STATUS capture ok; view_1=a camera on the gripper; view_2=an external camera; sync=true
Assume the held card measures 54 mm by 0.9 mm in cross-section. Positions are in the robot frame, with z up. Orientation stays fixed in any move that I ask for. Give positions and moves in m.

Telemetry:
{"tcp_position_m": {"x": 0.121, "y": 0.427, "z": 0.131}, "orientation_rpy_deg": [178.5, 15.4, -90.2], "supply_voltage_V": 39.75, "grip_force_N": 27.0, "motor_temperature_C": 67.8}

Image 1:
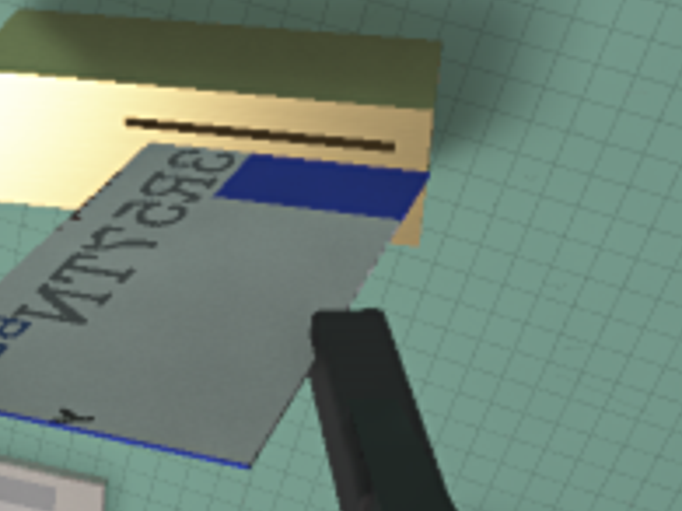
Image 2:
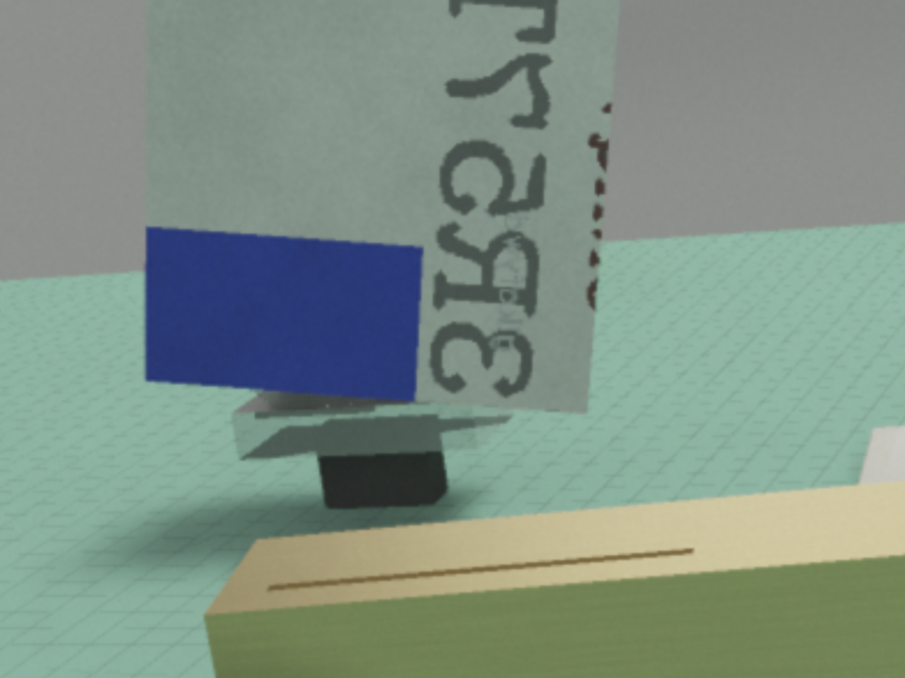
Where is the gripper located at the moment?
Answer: {"x": 0.121, "y": 0.427, "z": 0.131}
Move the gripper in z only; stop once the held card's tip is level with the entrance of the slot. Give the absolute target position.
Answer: {"x": 0.121, "y": 0.427, "z": 0.105}
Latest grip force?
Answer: 27.0 N
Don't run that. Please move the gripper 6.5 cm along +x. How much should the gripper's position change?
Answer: {"x": 0.065, "y": 0.000, "z": 0.000}
